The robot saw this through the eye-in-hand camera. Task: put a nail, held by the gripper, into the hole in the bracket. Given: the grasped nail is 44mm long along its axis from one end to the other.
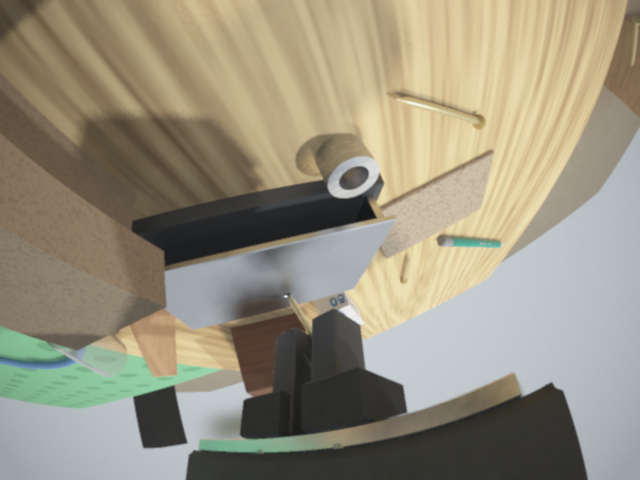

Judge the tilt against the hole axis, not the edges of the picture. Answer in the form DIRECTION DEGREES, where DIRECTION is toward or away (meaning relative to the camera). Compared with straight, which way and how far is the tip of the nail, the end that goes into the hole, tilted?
away 12
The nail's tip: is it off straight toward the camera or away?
Away, by 12°.
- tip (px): (288, 295)
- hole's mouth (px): (287, 295)
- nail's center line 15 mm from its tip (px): (304, 321)
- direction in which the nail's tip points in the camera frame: [-0.51, -0.64, 0.58]
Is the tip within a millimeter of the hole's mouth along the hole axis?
yes
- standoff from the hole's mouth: 0 mm
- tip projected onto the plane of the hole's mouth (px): (288, 295)
